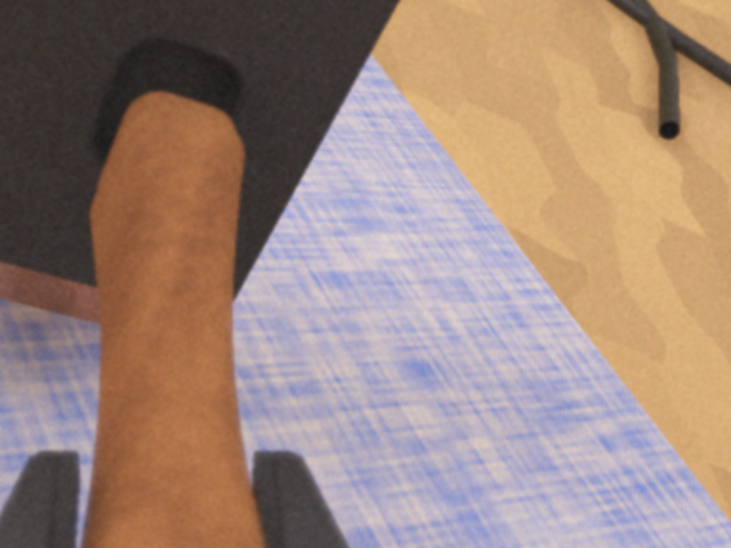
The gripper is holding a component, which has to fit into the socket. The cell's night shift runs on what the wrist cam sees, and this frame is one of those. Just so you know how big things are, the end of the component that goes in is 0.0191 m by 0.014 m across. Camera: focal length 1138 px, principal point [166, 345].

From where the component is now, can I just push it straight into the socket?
Yes. It's lined up and straight, so slide it straight in.
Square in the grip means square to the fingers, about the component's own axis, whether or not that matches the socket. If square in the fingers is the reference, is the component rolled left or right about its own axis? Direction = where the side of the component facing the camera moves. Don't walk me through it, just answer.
right
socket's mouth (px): [165, 120]
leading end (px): [165, 158]
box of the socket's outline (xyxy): [92, 43, 240, 189]
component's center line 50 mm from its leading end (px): [164, 467]
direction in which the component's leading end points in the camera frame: [0.00, -0.70, 0.71]
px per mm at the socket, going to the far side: 6.5
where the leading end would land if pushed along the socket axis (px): [165, 119]
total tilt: 0°
